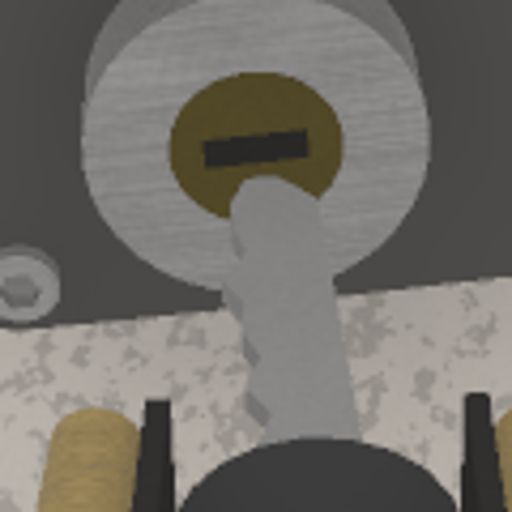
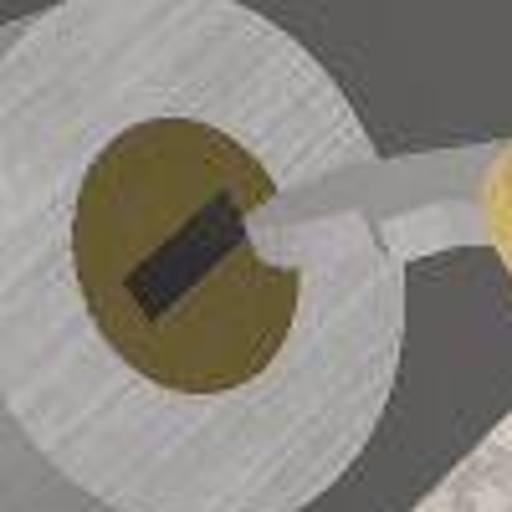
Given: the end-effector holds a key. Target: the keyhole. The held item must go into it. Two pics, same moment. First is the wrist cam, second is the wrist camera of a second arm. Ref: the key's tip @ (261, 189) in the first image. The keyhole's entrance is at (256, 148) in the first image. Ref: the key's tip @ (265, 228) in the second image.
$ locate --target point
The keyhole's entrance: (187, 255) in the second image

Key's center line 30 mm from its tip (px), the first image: (305, 470)
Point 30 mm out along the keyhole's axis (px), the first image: (273, 373)
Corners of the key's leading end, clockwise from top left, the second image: (241, 219), (271, 196), (289, 237), (260, 260)
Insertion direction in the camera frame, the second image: [-0.62, 0.15, 0.77]
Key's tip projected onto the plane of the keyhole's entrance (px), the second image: (188, 252)
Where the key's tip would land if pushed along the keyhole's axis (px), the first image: (258, 147)
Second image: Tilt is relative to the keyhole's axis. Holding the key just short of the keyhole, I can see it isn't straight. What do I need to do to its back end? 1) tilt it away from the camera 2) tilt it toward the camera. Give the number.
2
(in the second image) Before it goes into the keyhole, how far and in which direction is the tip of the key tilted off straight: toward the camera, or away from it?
5° toward the camera
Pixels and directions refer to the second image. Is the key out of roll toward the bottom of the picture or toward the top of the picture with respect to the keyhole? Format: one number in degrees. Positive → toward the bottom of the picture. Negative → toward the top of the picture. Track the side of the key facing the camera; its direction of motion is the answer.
-5
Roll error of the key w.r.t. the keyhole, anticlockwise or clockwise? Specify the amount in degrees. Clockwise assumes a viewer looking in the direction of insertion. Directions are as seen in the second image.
Clockwise, 5 deg
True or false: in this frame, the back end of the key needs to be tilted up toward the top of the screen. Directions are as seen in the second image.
True
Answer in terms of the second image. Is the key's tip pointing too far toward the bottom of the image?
No
